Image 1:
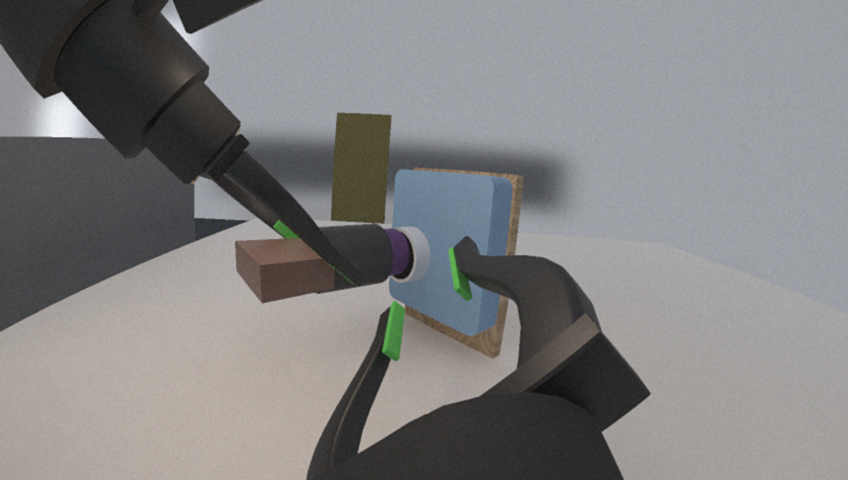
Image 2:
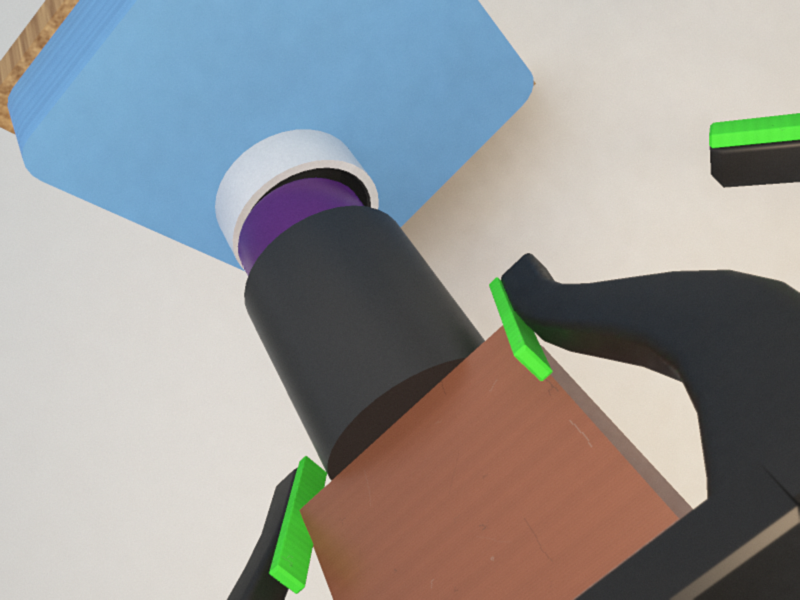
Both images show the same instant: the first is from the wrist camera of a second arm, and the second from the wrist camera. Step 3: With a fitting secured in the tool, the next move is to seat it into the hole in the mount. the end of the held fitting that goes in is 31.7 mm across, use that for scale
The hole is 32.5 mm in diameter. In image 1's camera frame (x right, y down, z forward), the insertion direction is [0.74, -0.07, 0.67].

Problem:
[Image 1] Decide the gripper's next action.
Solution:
Shift the fitting 2.9 mm toward the bottom of the picture and 0.7 mm to the near side. Then push it straight in.
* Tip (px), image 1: (395, 251)
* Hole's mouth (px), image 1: (398, 255)
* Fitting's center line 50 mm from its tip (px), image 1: (329, 259)
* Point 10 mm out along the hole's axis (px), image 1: (386, 256)
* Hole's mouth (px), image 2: (308, 225)
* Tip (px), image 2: (299, 230)
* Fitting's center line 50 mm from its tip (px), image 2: (396, 386)
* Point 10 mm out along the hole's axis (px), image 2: (325, 252)
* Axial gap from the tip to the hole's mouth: 1.4 mm
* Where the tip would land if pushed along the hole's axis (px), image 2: (297, 226)
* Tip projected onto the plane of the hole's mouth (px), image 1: (396, 251)
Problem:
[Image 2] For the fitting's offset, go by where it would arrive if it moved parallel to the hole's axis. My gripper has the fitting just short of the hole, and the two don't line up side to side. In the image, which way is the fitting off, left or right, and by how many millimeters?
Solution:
Left, 2.3 mm
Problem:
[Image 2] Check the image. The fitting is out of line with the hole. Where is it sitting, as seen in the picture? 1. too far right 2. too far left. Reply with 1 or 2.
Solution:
2
